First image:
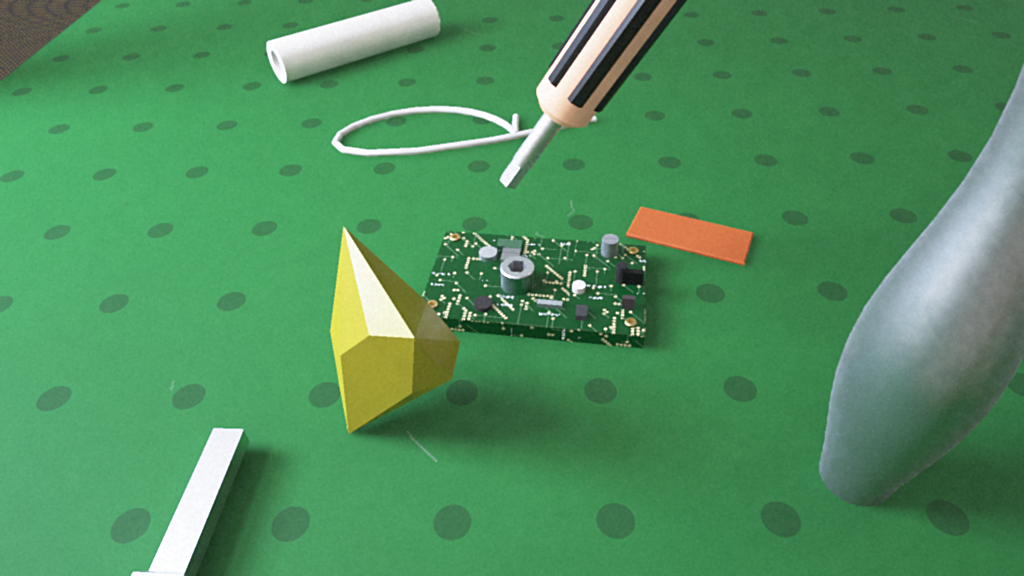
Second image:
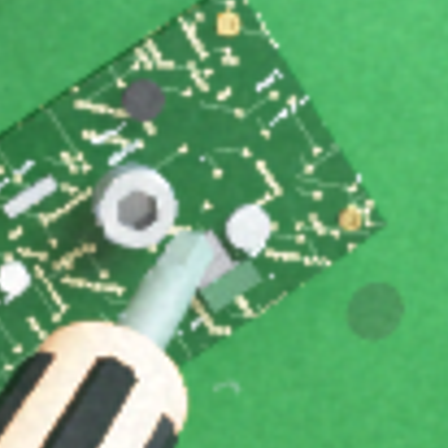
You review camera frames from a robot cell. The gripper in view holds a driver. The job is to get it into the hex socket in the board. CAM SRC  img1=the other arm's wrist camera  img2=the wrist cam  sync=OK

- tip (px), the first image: (507, 182)
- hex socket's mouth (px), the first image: (517, 266)
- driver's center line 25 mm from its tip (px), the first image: (545, 130)
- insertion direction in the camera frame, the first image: [0.03, 0.73, 0.68]
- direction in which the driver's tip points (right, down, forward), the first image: [-0.50, 0.60, 0.63]
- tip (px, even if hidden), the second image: (190, 249)
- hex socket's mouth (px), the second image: (137, 210)
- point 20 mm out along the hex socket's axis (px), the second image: (155, 233)
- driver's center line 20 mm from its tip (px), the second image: (148, 323)
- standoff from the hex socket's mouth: 39 mm
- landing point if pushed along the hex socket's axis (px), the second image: (150, 203)
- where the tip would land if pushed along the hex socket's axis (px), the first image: (510, 265)
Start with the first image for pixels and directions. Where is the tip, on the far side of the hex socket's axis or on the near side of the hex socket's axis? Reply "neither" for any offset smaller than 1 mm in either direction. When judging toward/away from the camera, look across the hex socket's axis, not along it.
neither
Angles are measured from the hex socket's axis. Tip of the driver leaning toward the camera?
No
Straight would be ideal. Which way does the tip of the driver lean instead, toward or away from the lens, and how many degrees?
Away from the lens, 4.4°
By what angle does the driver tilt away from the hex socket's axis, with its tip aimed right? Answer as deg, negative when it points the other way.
-31.6
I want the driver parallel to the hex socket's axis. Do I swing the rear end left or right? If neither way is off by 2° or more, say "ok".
left
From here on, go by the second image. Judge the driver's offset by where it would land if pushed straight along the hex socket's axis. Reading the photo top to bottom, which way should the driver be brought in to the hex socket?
Toward the bottom
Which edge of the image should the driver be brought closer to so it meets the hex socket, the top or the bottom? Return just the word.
bottom
